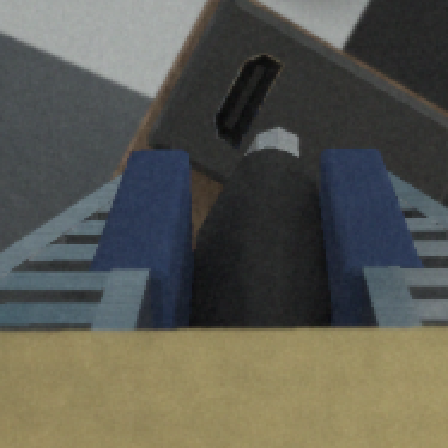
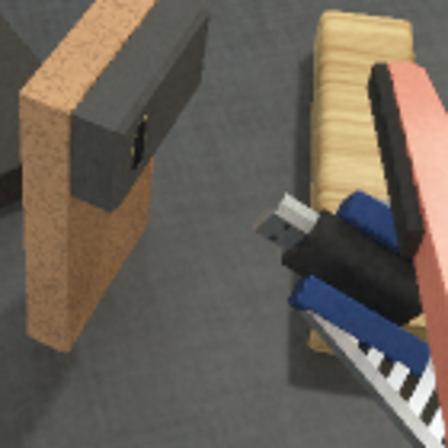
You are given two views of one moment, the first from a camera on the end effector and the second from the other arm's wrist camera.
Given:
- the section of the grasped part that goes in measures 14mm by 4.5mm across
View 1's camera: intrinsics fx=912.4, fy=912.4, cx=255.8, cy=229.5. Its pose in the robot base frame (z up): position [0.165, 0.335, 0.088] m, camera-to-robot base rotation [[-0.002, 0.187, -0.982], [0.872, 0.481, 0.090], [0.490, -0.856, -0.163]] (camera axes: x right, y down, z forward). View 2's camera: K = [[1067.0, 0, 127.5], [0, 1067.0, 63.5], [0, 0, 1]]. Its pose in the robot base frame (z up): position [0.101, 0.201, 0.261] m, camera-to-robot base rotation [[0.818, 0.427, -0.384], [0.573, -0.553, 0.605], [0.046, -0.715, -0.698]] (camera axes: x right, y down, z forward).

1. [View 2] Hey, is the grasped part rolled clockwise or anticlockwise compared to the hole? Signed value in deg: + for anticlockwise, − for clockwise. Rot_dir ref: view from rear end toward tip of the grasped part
3

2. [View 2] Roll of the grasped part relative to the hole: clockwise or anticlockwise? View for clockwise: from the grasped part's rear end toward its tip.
Anticlockwise

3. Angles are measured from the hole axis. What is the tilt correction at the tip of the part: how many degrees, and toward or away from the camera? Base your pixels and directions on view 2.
19° away from the camera

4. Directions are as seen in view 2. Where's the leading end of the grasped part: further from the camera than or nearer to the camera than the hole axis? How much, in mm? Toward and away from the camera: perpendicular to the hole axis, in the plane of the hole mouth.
5.2 mm further

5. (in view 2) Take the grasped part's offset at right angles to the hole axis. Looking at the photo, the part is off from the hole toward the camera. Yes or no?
No

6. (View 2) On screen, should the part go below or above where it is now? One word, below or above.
above

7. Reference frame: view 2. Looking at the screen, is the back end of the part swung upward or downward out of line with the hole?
downward

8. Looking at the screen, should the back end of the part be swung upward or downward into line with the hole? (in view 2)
upward
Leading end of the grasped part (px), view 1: x=254, y=171
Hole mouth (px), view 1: x=245, y=98
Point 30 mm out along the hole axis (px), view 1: x=270, y=125
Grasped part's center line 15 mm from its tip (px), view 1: x=255, y=240
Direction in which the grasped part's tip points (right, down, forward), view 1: [-0.01, -0.58, 0.82]
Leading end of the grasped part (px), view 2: x=266, y=214
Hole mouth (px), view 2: x=138, y=146
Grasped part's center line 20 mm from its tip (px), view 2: x=343, y=262
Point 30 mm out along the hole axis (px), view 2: x=263, y=197
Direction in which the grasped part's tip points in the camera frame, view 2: [-0.85, -0.53, -0.02]
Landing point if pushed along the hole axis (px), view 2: x=139, y=160
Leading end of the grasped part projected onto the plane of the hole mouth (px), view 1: x=231, y=133
